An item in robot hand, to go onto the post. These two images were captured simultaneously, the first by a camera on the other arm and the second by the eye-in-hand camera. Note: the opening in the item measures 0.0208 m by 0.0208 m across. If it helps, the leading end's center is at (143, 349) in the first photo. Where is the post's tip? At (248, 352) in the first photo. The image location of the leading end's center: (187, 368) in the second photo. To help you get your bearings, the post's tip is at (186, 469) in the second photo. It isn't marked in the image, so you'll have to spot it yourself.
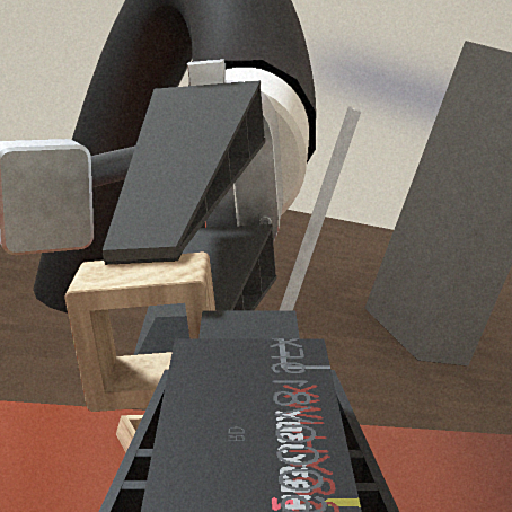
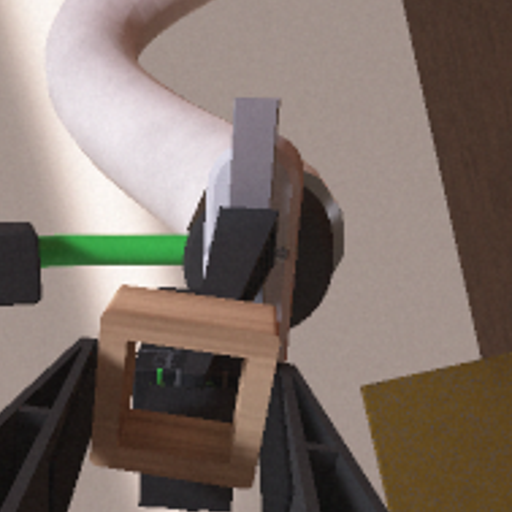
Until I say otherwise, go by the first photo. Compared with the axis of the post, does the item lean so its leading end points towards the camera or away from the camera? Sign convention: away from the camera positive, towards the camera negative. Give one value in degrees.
2
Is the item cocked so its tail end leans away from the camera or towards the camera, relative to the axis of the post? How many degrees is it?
2° towards
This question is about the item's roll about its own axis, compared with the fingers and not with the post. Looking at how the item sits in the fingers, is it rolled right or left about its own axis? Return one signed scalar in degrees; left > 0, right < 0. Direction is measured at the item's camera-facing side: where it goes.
0
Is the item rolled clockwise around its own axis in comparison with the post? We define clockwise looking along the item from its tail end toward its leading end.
Yes
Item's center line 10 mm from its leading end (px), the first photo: (149, 327)
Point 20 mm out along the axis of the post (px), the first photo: (248, 313)
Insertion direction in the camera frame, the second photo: [0.09, -0.41, 0.91]
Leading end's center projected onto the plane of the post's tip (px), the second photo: (188, 367)
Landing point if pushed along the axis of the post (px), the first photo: (143, 350)
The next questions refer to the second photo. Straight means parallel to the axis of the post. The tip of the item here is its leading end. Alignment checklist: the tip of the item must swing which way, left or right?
left
